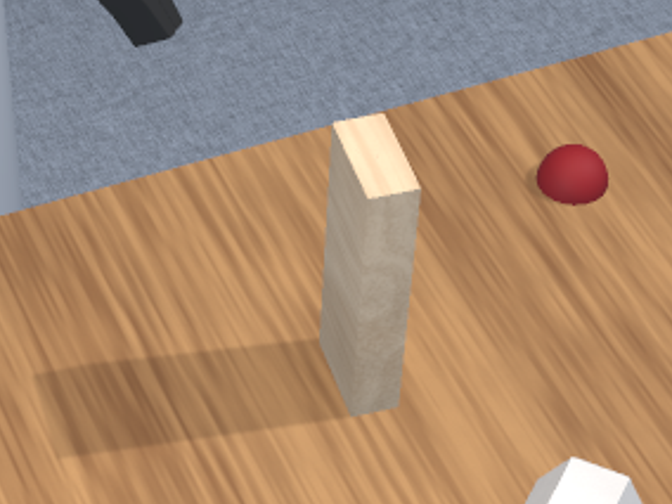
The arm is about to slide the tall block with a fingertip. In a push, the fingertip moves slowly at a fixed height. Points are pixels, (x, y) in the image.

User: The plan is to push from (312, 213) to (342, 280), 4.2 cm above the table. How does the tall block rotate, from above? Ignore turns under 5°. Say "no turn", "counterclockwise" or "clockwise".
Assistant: no turn
